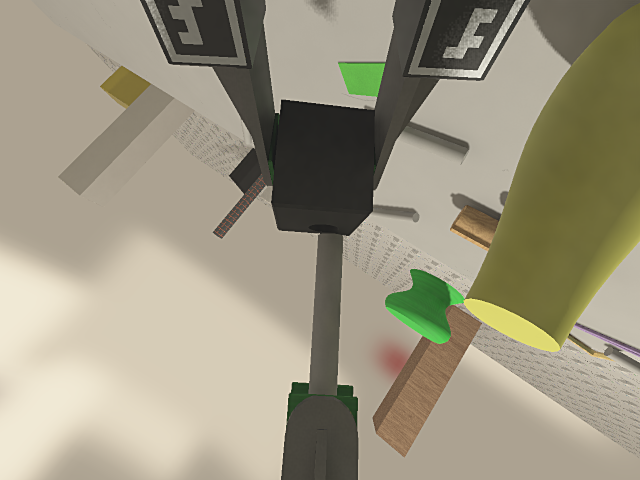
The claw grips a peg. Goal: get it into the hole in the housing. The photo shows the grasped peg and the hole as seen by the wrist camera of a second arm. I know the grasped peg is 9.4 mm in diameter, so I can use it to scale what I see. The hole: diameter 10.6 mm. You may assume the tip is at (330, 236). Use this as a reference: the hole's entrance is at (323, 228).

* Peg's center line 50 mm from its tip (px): (323, 383)
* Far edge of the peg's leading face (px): (330, 238)
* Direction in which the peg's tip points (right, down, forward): [0.06, -0.98, 0.20]
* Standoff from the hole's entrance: 2 mm
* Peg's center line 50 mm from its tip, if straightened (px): (323, 383)
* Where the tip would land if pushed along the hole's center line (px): (330, 231)
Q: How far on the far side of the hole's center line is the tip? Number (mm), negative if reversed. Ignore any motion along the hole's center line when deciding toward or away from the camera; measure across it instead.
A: 5
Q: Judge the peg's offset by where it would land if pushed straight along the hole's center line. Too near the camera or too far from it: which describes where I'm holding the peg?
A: Too far from it.
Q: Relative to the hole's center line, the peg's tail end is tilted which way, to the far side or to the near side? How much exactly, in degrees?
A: 0°
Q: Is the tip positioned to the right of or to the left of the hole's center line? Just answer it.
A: Right
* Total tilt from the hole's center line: 0°
